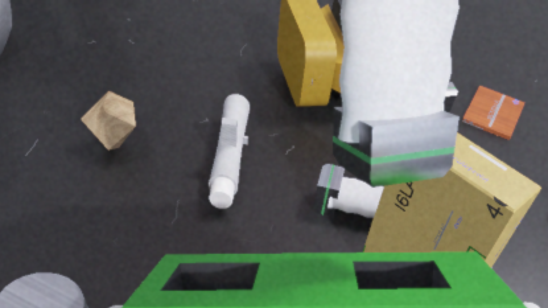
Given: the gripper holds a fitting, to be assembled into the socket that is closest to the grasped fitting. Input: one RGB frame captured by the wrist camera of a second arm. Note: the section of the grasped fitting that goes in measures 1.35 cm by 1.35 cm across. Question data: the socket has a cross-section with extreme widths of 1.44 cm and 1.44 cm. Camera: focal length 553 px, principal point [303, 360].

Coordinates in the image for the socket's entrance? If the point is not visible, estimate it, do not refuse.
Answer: [398, 274]
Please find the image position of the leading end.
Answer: [389, 171]
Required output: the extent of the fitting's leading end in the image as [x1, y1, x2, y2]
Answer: [339, 156, 442, 187]
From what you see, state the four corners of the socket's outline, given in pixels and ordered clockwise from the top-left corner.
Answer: [352, 261], [434, 260], [452, 288], [358, 289]
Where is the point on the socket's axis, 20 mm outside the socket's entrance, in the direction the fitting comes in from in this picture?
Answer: [407, 144]
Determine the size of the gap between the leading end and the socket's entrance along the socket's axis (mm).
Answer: 15.8 mm
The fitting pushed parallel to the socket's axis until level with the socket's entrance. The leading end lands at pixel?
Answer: [384, 268]
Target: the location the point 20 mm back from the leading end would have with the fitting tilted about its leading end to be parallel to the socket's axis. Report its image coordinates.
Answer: [397, 21]
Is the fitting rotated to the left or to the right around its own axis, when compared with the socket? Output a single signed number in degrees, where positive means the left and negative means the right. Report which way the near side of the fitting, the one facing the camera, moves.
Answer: -21.5
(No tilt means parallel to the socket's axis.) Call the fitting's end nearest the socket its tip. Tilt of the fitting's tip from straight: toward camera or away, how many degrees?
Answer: Away, 8.4°
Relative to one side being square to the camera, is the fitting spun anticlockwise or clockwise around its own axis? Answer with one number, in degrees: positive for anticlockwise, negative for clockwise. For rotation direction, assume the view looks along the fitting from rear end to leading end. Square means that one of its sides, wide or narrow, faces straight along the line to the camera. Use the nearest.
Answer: 29.0
